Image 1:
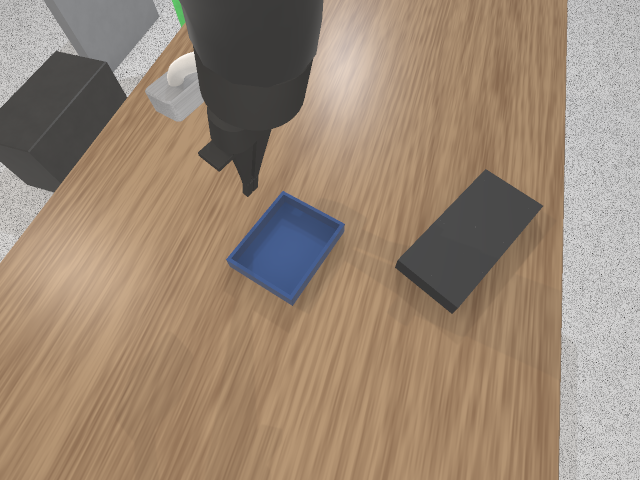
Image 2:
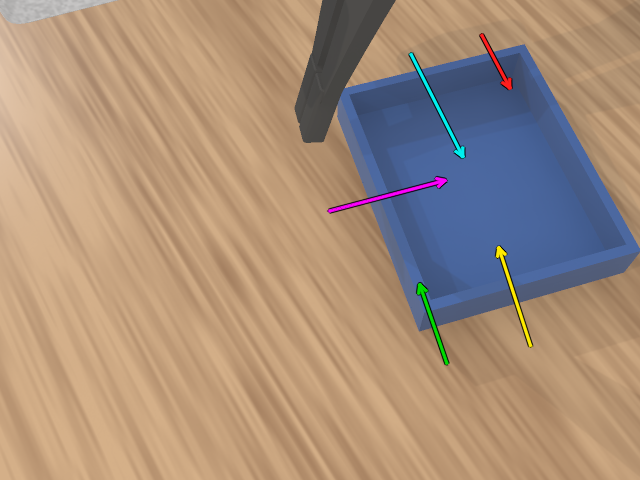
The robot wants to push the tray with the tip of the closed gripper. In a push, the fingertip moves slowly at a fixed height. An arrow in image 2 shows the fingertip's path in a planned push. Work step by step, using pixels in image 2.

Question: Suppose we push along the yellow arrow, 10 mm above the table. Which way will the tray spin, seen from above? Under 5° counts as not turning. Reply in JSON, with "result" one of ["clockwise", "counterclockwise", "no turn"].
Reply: Center of mass: [474, 182]
Path: [530, 345] to [498, 247]
The line of the push goes through the center of mass.
That leaves almost no lever to turn it.
Answer: {"result": "no turn"}
